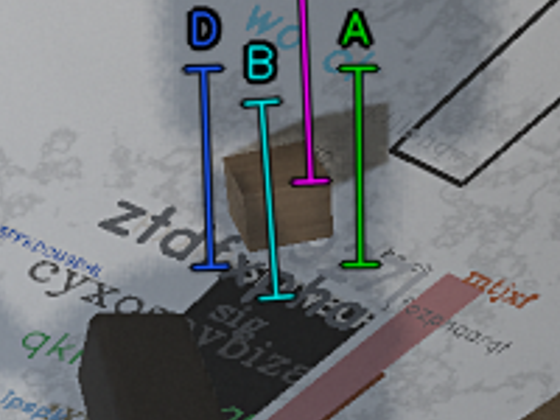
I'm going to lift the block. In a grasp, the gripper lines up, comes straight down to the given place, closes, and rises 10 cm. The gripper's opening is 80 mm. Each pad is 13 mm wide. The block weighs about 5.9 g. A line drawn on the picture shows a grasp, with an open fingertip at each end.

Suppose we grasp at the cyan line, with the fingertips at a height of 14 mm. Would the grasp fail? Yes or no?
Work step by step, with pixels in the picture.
Open fingertips: (261, 102) and (276, 297)
Way in: clear.
The fingers overlap it by 3 mm from their tips.
Width at the pads: 23 mm
Once gripped, the pads press on it head-on.
Weight: about 5.9 g
Center of mass: (277, 196), 4 mm horizontally from the middle of where it's gripped
The pads can hold that.
Answer: No
